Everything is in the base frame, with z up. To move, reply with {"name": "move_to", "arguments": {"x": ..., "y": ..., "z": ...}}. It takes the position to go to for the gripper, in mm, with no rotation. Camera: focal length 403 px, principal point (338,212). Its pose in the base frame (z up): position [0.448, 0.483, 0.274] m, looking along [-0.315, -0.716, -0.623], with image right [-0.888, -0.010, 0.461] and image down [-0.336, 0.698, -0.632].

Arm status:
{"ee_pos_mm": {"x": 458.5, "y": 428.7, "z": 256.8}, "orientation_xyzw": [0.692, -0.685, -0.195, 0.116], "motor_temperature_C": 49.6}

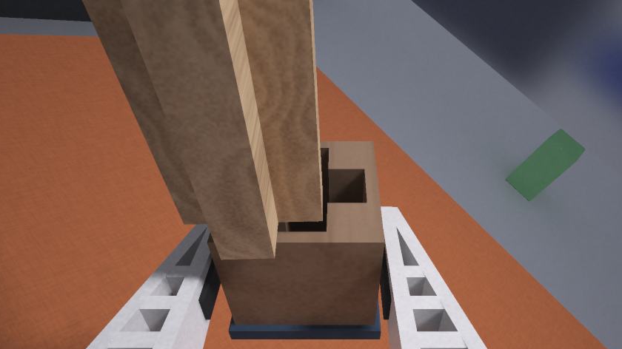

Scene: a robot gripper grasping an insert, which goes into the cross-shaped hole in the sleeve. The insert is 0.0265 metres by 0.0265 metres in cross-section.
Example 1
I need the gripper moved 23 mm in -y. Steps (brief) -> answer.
Now at {"x": 458.5, "y": 428.7, "z": 256.8}
Move by {"x": 0.0, "y": -23.0, "z": 0.0}
x: 458.5 + 0.0 = 458.5
y: 428.7 - 23.0 = 405.7
z: 256.8 + 0.0 = 256.8
Answer: {"name": "move_to", "arguments": {"x": 458.5, "y": 405.7, "z": 256.8}}
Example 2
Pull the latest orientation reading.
[0.692, -0.685, -0.195, 0.116]
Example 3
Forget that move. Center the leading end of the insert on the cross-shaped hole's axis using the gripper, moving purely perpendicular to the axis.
{"name": "move_to", "arguments": {"x": 451.3, "y": 418.4, "z": 260.5}}
